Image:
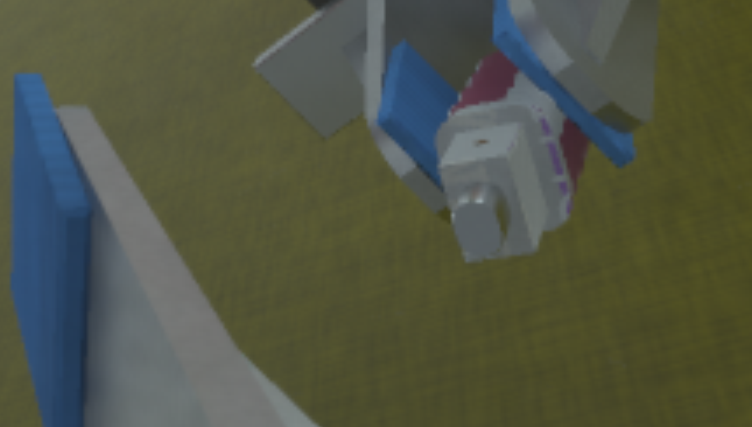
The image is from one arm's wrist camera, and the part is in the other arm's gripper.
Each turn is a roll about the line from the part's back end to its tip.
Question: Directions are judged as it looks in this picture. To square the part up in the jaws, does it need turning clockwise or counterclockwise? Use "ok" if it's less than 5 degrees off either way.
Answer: counterclockwise

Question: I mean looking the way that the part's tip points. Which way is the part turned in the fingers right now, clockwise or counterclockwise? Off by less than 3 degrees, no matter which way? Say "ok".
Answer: counterclockwise
